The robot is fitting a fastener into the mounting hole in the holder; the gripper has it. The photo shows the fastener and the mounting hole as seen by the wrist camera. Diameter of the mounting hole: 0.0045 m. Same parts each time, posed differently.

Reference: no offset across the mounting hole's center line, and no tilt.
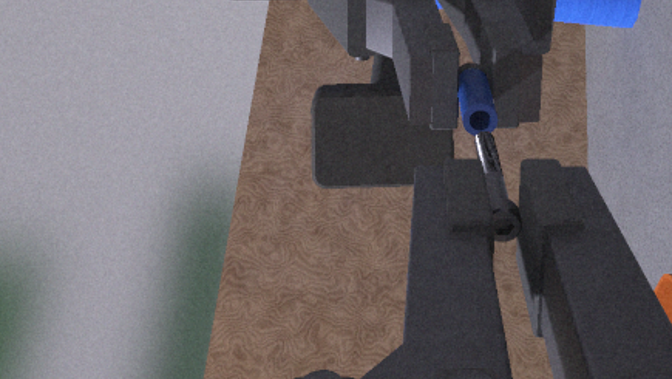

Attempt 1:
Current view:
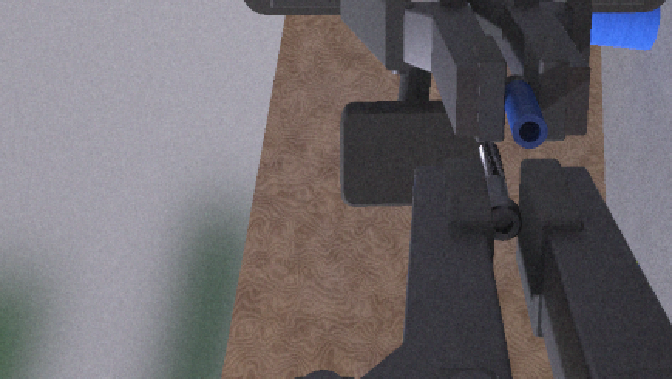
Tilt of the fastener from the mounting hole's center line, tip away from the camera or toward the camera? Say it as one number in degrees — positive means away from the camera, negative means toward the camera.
3
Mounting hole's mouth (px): (529, 131)

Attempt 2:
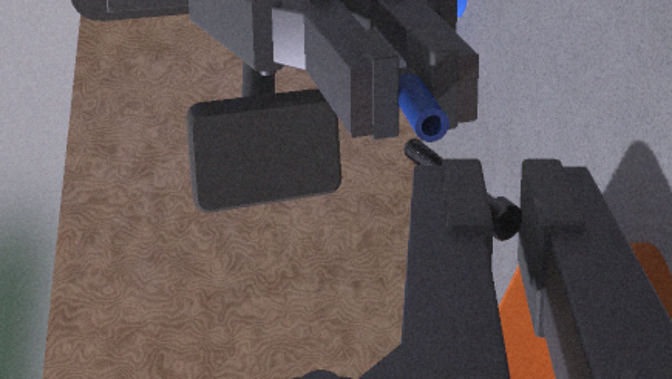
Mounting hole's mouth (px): (432, 125)

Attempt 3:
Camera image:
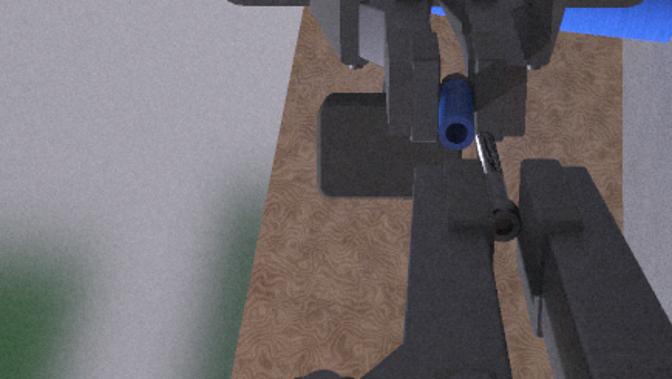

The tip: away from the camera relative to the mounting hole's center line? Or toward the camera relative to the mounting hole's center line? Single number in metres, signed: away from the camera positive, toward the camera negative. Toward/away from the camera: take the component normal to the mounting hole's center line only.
0.001

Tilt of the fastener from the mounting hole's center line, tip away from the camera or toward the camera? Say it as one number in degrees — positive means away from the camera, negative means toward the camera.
-1
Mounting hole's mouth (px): (456, 133)
